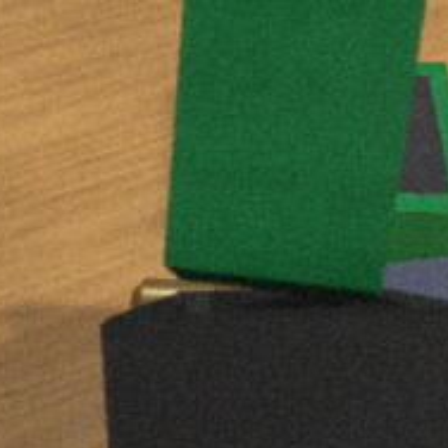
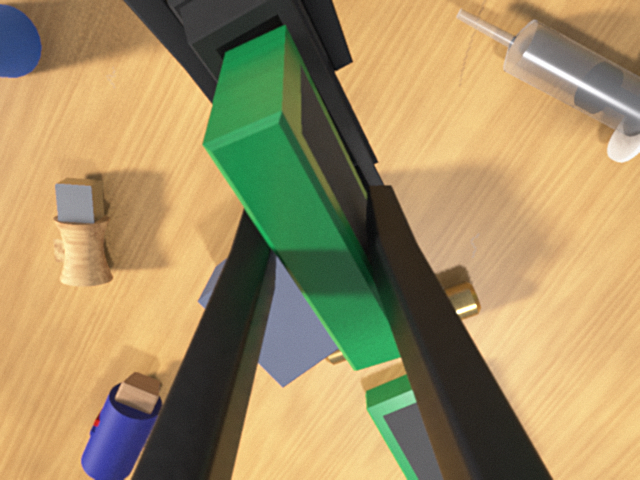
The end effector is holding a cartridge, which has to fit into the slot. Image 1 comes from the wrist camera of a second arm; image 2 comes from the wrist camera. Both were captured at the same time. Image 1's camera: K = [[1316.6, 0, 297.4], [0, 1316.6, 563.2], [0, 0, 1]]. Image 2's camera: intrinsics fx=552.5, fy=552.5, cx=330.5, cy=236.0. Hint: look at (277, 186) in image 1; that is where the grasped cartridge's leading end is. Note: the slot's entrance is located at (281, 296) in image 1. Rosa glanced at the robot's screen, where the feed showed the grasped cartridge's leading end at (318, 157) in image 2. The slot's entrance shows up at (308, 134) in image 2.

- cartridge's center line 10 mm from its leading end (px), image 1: (293, 47)
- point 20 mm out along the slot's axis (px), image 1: (272, 21)
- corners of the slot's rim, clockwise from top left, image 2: (215, 49), (277, 13), (374, 193), (329, 216)
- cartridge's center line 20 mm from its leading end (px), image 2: (321, 212)
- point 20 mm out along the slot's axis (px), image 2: (334, 195)
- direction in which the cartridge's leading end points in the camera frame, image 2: [-0.05, -0.63, 0.77]
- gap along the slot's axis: 8.2 mm
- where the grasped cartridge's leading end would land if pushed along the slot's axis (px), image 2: (308, 134)
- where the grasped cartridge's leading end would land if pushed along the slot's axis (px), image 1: (281, 296)
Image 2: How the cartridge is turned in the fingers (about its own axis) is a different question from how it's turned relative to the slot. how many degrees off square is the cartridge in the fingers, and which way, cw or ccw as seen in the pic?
22.7° ccw
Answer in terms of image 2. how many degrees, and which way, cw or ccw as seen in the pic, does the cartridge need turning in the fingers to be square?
22.7° cw
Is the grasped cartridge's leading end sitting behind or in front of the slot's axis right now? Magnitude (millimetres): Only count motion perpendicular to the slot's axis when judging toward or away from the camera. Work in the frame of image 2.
0.1 mm in front
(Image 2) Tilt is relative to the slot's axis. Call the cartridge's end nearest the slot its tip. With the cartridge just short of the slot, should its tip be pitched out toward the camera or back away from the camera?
Out toward the camera
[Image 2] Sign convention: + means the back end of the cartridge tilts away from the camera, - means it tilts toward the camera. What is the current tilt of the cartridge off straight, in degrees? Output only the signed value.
-14.4
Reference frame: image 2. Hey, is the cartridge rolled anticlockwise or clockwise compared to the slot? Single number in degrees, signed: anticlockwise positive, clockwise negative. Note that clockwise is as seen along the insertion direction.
-1.0
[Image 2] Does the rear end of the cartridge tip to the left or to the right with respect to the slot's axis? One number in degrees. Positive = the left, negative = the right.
10.0
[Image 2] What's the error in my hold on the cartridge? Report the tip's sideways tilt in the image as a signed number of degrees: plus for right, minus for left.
10.0°
